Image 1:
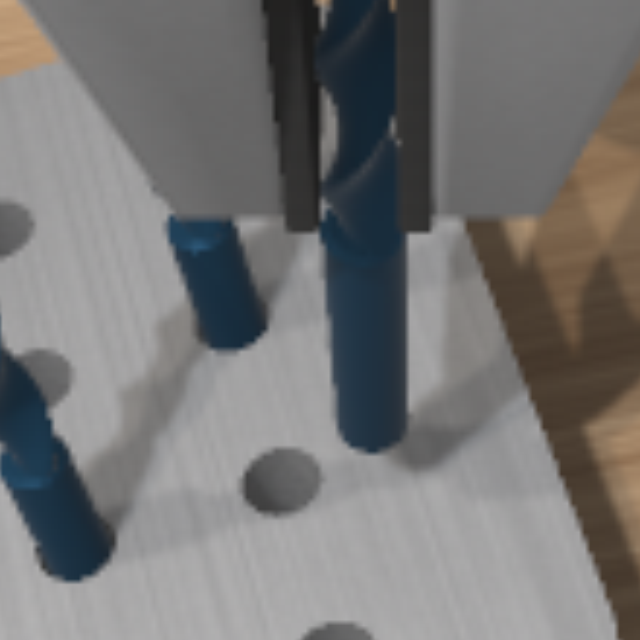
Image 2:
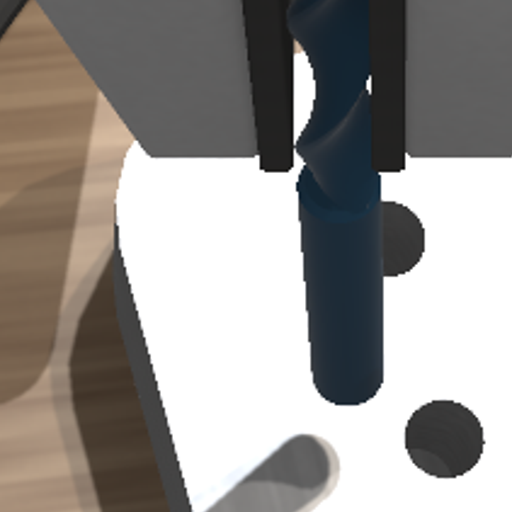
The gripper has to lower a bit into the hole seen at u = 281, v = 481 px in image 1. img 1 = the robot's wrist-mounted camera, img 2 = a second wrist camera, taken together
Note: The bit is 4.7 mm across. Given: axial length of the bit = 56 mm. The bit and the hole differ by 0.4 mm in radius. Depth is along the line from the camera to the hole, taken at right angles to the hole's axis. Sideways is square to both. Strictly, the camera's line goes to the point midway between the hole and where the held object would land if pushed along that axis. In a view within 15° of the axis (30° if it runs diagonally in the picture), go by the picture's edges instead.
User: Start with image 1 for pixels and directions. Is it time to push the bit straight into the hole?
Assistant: Not yet. Swing the bit's top 5° left and 11° away from the camera, pivoting on its bottom. Move the bit 6.9 mm left and 3.6 mm away from the camera. Then slide it straight in.
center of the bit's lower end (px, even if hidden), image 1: (372, 423)
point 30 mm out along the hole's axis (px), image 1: (185, 195)
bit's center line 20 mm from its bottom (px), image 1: (365, 269)
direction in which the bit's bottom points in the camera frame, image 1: [0.00, 0.33, 0.94]
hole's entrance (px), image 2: (444, 438)
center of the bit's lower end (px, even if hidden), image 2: (348, 376)
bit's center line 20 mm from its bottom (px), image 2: (341, 225)
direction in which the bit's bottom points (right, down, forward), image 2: [0.00, 0.33, 0.94]
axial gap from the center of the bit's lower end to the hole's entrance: 8.5 mm
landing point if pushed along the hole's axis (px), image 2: (334, 411)
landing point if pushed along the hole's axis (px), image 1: (391, 494)
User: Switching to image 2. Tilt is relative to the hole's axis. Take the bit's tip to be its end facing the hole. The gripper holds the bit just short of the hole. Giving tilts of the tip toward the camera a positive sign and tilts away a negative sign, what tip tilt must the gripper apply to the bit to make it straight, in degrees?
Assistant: -5°
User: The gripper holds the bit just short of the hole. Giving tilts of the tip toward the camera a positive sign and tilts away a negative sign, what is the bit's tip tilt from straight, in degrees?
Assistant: +5°
